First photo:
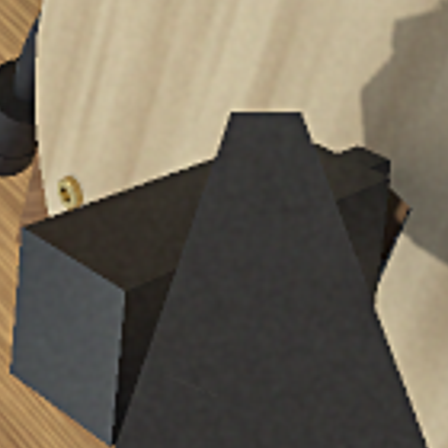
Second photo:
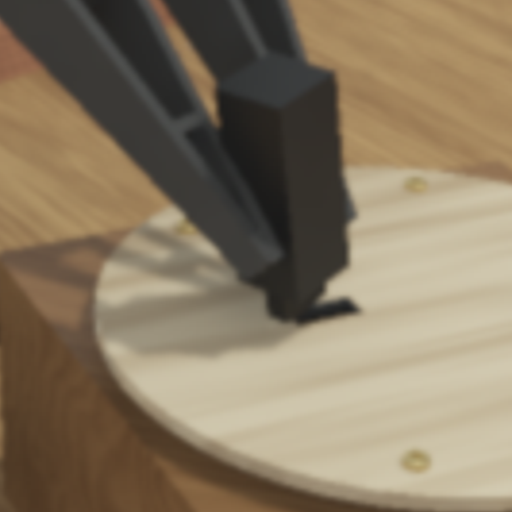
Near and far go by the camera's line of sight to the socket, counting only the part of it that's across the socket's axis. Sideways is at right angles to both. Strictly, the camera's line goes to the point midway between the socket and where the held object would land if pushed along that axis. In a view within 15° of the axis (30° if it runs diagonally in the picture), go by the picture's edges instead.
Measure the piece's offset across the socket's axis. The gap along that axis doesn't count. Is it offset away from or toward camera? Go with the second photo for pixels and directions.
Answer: Toward
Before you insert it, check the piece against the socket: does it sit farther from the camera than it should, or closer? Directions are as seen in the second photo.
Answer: Closer
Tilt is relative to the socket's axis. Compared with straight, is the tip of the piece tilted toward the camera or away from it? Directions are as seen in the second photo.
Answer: The tip is tilted 5° away from the camera.
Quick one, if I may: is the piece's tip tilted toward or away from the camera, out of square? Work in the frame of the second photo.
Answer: Away
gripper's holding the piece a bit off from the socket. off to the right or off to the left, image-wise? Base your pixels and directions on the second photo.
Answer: to the left
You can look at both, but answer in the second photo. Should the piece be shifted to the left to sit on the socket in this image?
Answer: No
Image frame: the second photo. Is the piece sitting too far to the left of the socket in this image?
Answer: Yes
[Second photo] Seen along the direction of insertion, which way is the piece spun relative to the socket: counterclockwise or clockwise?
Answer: It's spun counterclockwise.
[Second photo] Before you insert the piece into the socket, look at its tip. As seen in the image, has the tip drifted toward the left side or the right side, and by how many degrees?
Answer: The right side, 9 degrees
